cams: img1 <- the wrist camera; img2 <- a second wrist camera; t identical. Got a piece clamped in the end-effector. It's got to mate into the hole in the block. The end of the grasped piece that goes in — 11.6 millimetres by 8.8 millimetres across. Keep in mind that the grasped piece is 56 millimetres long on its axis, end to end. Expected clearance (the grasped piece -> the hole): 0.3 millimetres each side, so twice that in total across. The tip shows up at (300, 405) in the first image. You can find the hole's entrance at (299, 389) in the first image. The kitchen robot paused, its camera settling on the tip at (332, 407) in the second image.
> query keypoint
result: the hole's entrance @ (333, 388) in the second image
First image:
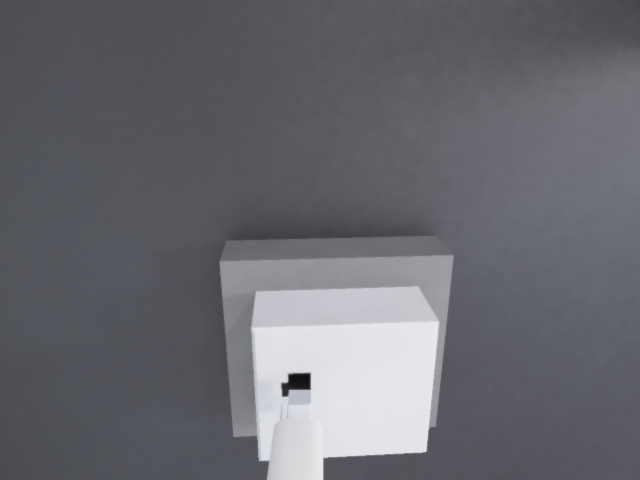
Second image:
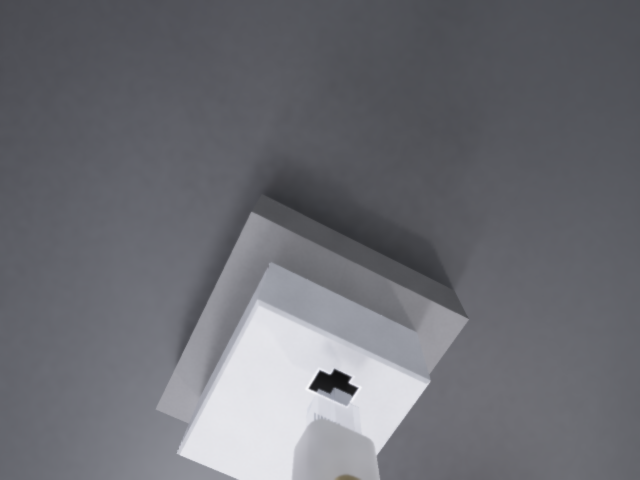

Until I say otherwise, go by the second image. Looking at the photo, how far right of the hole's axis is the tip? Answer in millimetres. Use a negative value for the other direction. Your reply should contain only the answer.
0
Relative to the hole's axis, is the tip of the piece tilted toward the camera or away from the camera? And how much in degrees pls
Away, 3°
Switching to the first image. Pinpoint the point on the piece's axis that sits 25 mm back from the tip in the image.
(296, 470)
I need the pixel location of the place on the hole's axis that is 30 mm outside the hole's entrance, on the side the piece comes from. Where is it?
(302, 462)
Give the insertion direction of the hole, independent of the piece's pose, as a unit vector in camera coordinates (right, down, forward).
[-0.07, -0.35, 0.94]
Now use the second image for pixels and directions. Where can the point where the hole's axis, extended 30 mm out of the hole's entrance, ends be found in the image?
(331, 477)
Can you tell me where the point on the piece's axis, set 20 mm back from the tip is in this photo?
(334, 464)
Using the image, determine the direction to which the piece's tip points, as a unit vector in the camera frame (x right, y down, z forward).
[0.01, -0.29, 0.96]
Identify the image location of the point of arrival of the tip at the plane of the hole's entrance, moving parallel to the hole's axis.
(333, 388)
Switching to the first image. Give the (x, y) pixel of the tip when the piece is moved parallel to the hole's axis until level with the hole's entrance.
(299, 389)
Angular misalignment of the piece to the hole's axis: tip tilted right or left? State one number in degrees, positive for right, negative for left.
+4
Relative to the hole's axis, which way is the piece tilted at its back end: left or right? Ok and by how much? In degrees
Left, 4°
